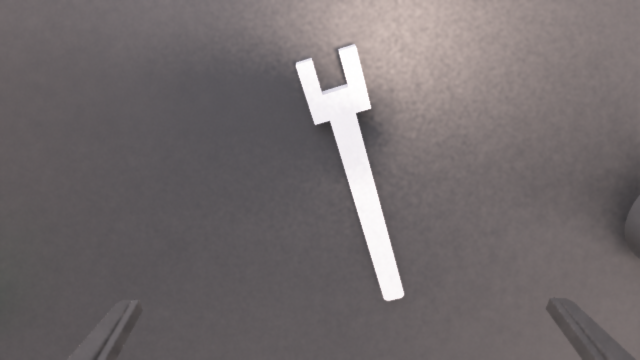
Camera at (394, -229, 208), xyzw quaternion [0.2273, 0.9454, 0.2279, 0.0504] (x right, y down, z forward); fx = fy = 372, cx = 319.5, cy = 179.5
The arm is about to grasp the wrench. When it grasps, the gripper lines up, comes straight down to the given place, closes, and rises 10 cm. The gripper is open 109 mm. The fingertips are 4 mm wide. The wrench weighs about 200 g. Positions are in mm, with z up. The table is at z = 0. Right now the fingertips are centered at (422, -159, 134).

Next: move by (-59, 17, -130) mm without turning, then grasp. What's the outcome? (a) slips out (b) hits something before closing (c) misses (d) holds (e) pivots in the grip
b

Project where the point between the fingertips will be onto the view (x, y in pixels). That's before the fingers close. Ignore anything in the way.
(435, 116)

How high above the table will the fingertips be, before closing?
4 mm

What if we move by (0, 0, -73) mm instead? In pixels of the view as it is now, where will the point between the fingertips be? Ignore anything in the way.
(333, 180)

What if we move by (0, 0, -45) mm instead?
(336, 213)

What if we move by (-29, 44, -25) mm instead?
(462, 303)

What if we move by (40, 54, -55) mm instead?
(310, 319)
